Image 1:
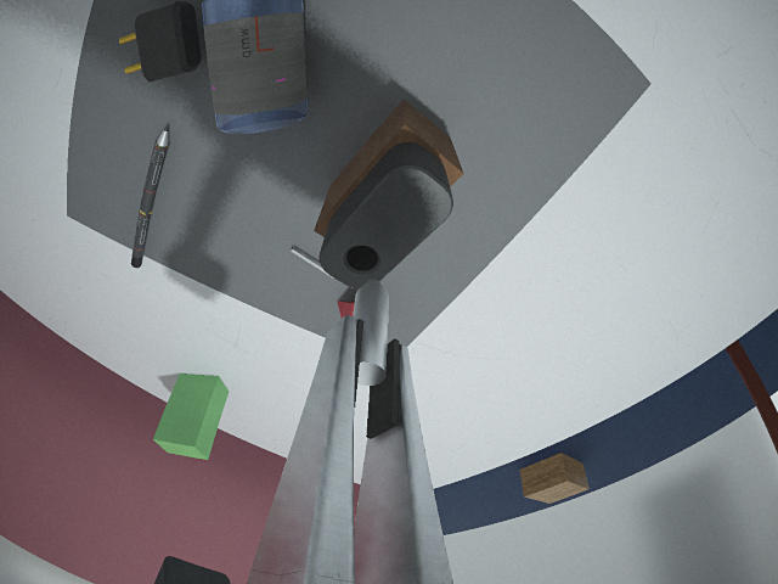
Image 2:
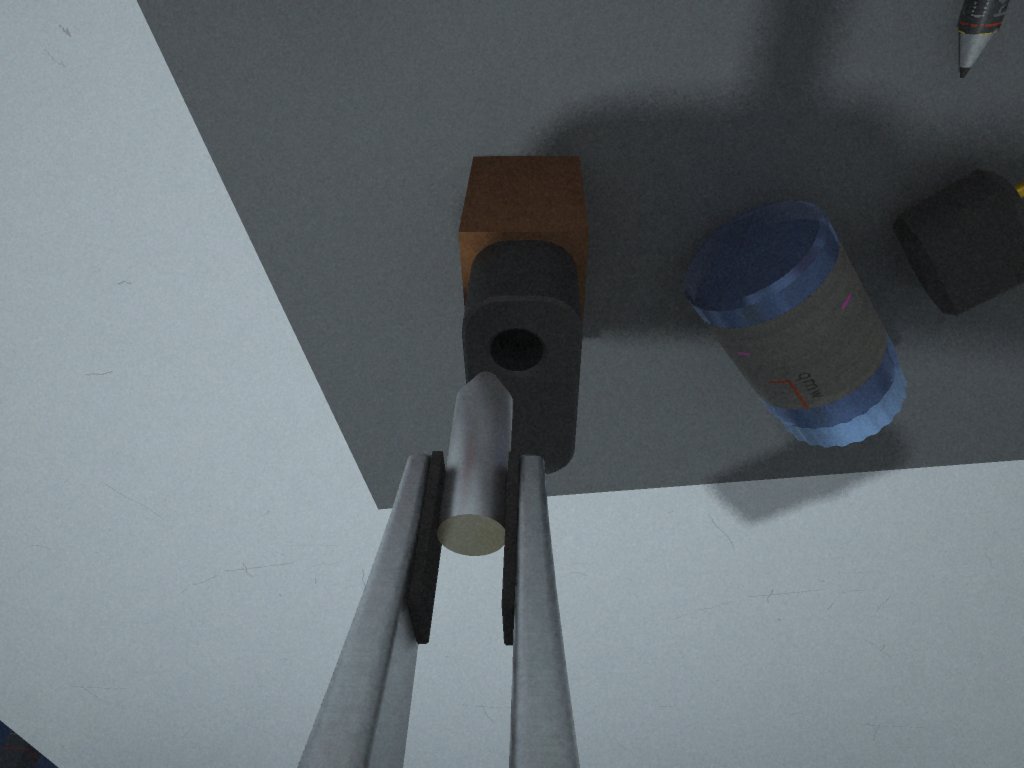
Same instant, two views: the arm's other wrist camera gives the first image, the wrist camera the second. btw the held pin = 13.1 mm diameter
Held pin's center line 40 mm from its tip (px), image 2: [473, 515]
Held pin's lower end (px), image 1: [373, 284]
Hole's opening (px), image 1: [361, 260]
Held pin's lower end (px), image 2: [486, 380]
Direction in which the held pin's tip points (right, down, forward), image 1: [0.03, -0.66, 0.75]
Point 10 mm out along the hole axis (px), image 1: [359, 275]

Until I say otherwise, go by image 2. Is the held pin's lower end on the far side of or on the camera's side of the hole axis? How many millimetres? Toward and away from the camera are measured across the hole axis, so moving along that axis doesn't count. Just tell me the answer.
Far side, 0.6 mm

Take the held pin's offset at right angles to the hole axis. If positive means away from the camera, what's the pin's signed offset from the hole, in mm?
+0.6 mm
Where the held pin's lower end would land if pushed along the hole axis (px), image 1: [375, 268]
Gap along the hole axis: 10.3 mm
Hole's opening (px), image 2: [516, 353]
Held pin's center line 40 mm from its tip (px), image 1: [366, 363]
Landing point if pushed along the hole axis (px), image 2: [489, 353]

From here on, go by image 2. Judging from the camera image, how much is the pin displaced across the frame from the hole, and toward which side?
6.9 mm toward the left

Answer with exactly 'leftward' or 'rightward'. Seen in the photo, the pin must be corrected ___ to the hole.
rightward
